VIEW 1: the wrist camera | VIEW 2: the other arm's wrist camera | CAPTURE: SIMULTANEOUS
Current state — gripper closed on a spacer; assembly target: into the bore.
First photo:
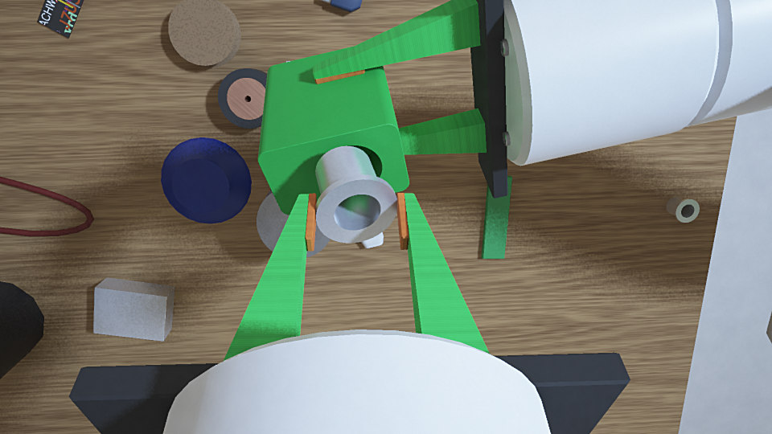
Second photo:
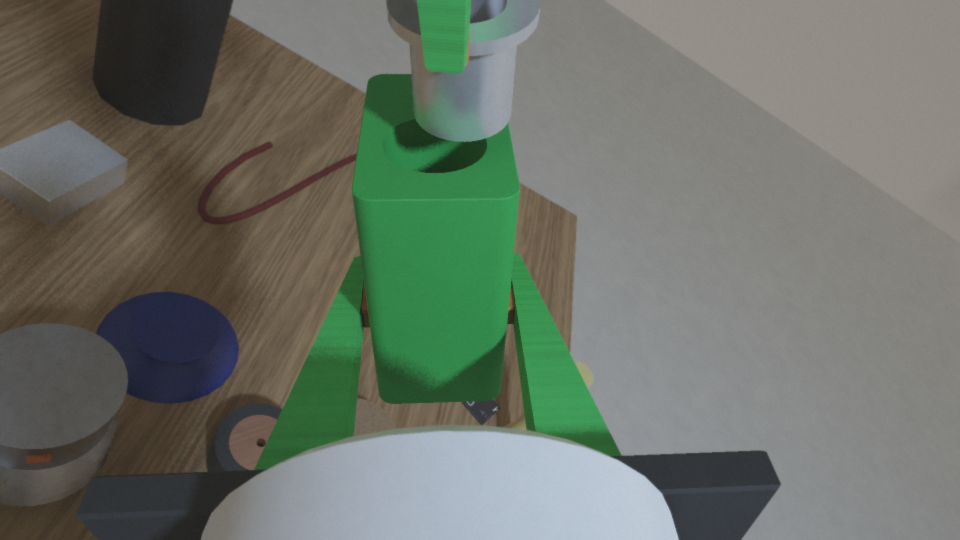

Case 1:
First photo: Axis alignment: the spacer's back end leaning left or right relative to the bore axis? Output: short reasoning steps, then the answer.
Leading end at (343, 169)
10 mm back along its center line: (350, 191)
If it were straight, that would be at (345, 192)
The difference has a component of 5.2 px right
At about 3.68 px/mm, that's 5.2 / 3.68 = 1.4 mm
Its back end leans asin(1.4 / 10) = 8° that way, so its leading end points left
Final answer: Right

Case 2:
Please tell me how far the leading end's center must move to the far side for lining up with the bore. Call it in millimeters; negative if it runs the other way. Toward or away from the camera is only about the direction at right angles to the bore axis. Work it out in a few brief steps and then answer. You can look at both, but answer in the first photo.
The first photo: leading end at (343, 169), bore at (353, 169)
The second photo: leading end at (462, 110), bore at (435, 143)
Let g be the gap along the axis, d the offset away from the first photo's camera, and s the offset to the right in the first photo
s ≈ -2.9 mm
In the first photo it looks -0.2 mm out along the axis: 0.62 g + 0.78 d + 0.01 s = -0.2
In the second photo it looks 5.4 mm out along the axis: 0.85 g + 0.08 d - 0.52 s = 5.4
Solving: g = 5.0 mm, d = -4.2 mm
Final answer: 4.2
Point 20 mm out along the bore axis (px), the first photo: (358, 215)
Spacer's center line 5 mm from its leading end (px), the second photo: (462, 84)
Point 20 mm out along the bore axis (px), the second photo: (432, 25)
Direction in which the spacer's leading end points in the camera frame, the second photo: [-0.03, 0.62, 0.78]
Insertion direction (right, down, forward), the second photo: [-0.03, 0.73, 0.69]
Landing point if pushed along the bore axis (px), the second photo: (462, 136)
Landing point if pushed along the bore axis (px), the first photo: (342, 159)
